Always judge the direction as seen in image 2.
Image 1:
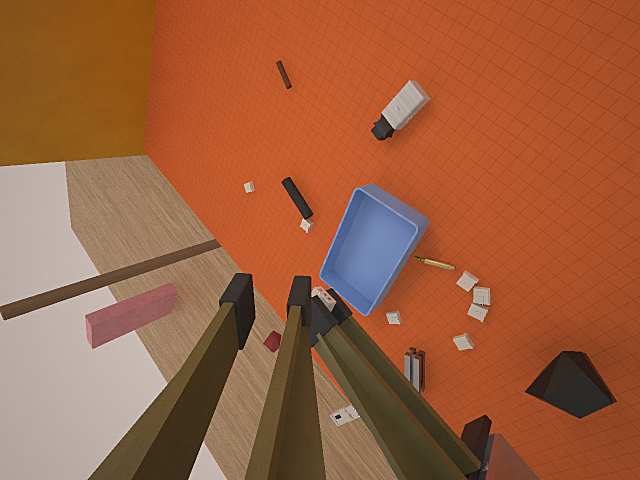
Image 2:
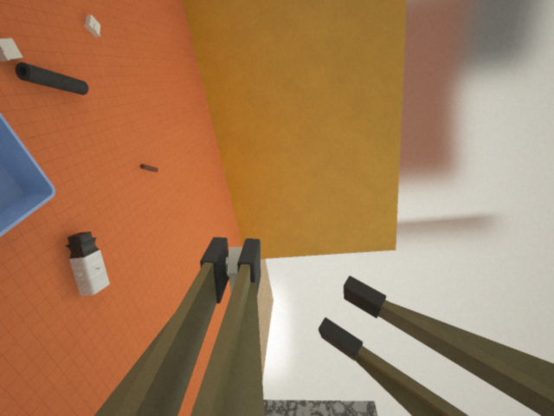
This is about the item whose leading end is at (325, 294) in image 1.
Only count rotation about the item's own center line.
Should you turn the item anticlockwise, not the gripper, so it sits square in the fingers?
no
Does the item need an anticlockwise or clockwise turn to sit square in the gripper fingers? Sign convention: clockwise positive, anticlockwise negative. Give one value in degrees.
8
